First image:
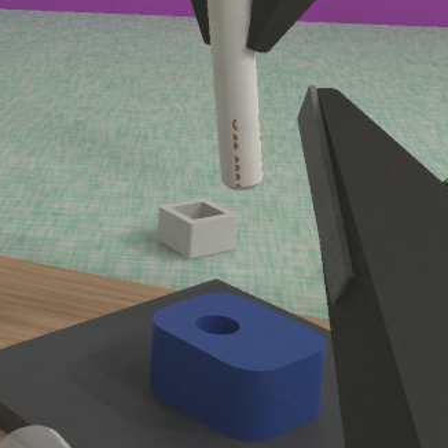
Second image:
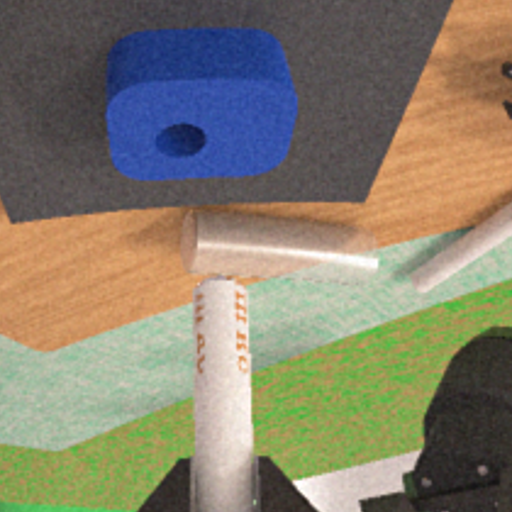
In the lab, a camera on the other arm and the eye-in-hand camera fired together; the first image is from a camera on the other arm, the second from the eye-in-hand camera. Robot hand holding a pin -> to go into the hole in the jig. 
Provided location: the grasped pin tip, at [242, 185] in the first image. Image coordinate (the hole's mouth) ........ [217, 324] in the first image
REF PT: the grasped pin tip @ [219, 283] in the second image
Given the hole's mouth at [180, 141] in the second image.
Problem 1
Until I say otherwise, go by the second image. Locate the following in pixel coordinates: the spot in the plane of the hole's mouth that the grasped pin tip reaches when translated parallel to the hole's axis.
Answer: [201, 137]

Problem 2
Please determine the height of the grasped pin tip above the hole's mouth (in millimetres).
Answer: 43.5 mm

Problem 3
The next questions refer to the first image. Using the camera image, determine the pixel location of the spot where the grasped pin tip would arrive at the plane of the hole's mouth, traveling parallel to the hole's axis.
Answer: [232, 330]

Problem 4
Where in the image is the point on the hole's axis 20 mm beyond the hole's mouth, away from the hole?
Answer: [221, 260]

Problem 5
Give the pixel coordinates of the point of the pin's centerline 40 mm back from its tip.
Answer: [232, 43]

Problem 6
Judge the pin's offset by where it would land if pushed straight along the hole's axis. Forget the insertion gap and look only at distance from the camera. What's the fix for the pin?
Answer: Move it away from the camera.

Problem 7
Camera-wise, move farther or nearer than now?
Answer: Farther

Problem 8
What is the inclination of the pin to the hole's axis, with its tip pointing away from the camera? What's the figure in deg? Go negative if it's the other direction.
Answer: 2

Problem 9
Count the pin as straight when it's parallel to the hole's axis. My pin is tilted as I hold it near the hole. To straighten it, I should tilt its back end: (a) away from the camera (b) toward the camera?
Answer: a

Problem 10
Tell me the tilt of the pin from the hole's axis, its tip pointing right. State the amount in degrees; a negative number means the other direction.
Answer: 7

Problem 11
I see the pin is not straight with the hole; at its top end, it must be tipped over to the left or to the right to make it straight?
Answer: It must be tipped to the right.

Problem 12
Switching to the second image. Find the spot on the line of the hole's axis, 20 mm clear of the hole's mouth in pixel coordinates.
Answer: [187, 201]

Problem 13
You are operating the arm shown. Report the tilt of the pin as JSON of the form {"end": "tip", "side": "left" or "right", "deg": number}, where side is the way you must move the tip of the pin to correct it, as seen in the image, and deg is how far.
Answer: {"end": "tip", "side": "left", "deg": 5}

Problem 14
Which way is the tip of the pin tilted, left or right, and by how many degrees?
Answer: Right, 5 degrees
